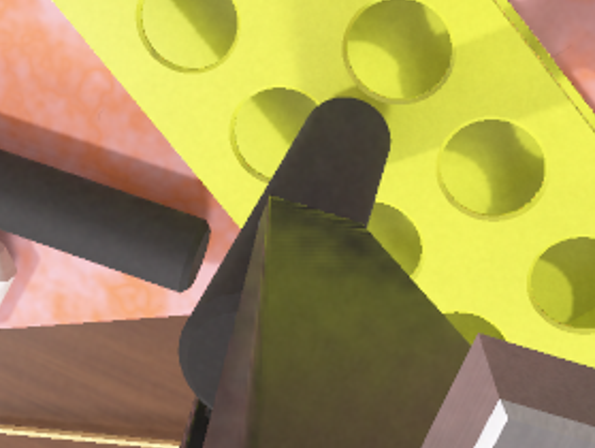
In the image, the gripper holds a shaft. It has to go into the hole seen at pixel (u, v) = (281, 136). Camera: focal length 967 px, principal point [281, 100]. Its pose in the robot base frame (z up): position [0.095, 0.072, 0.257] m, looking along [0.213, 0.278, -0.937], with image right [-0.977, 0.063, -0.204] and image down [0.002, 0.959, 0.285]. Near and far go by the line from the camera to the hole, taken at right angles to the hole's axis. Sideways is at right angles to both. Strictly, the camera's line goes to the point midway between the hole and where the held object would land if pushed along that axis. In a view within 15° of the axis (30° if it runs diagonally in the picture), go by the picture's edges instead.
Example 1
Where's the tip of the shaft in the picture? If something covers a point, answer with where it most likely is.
[347, 137]
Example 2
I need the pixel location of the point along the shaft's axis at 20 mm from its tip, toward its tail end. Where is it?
[335, 164]
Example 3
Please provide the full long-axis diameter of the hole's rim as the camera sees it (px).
100
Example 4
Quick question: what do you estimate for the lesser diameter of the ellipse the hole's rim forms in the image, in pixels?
92
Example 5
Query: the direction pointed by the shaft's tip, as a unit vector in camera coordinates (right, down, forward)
[0.20, -0.28, 0.94]
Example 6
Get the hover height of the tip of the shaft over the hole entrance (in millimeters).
2
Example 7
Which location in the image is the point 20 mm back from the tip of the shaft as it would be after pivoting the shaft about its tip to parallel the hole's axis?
[335, 164]
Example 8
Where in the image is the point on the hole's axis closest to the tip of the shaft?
[279, 139]
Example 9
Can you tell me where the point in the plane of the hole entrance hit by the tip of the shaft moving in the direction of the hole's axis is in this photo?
[348, 134]
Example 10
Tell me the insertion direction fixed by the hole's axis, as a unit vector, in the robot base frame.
[0.00, 0.00, -1.00]
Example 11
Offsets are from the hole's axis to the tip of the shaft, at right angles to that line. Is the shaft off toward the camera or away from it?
toward
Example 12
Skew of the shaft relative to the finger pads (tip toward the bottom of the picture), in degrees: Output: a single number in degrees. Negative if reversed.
0
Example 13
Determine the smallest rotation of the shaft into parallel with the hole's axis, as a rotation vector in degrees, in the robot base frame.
[0, 0, 0]
